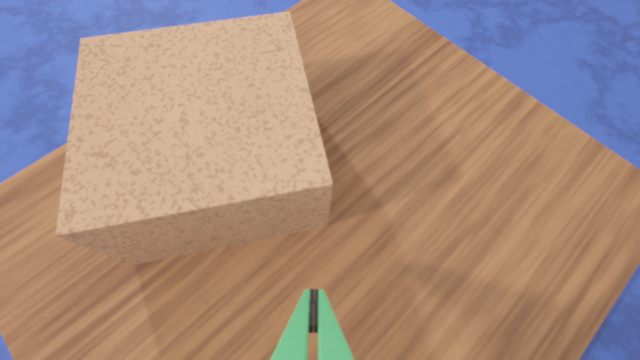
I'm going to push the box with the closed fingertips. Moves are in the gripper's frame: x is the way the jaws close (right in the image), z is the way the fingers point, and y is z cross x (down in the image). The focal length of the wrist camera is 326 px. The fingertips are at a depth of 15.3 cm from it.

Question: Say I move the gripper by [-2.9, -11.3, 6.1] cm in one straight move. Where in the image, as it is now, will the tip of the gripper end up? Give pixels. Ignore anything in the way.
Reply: [263, 33]

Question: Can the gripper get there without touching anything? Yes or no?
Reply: No
